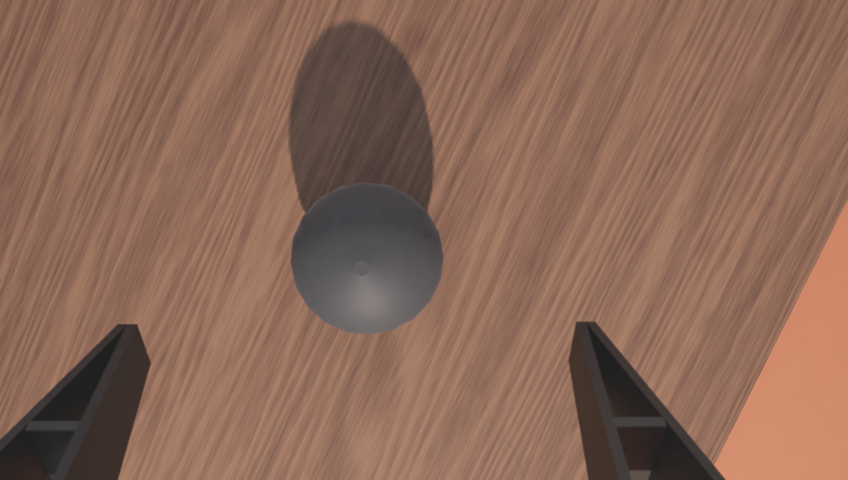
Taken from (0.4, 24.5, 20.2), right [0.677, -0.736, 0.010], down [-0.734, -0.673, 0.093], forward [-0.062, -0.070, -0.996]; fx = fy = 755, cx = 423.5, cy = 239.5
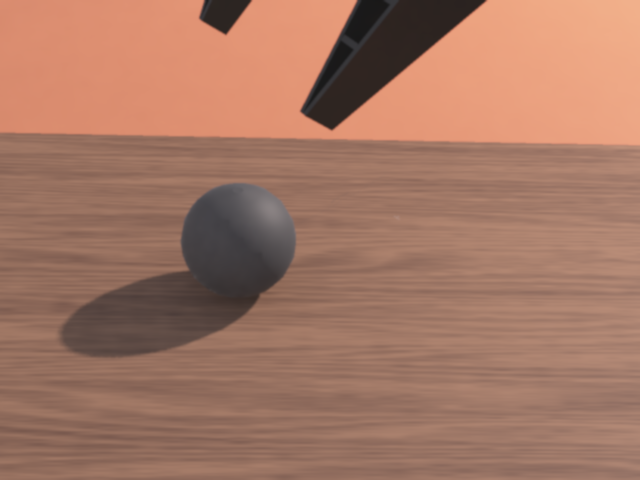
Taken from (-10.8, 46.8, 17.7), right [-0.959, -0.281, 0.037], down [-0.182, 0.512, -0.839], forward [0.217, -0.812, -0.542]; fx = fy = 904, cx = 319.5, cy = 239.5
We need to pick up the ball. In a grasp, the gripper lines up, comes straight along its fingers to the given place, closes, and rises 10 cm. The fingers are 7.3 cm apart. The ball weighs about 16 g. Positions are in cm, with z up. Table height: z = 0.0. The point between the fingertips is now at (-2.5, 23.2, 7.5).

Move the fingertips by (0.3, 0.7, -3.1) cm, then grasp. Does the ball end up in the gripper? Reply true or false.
false

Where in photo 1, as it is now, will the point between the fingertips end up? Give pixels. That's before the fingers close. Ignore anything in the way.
(355, 274)

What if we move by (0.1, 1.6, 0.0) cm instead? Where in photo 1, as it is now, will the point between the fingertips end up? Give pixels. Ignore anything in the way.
(290, 277)

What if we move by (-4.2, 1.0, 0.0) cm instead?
(152, 477)
